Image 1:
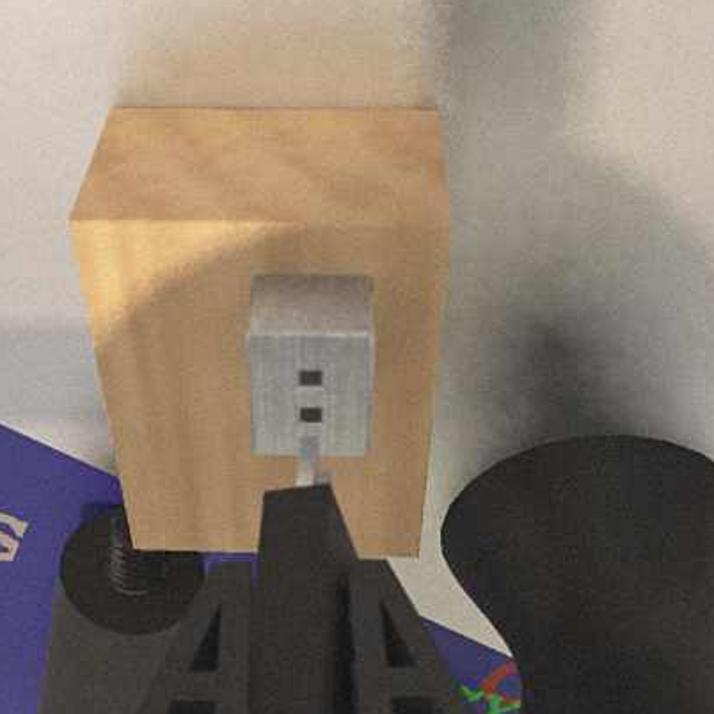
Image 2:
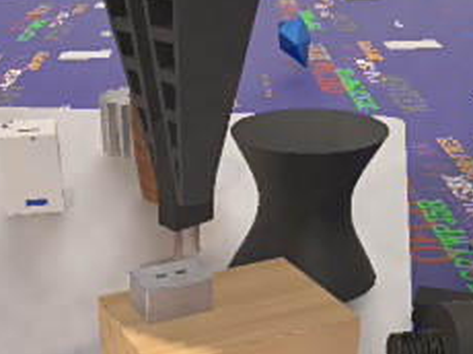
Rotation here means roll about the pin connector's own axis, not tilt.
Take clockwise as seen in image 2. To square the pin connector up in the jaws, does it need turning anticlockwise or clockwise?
Clockwise
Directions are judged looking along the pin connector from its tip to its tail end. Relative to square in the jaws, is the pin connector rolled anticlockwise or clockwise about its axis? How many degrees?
Clockwise, 14°
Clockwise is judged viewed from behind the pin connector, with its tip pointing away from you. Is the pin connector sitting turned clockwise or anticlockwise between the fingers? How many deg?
Anticlockwise, 14°
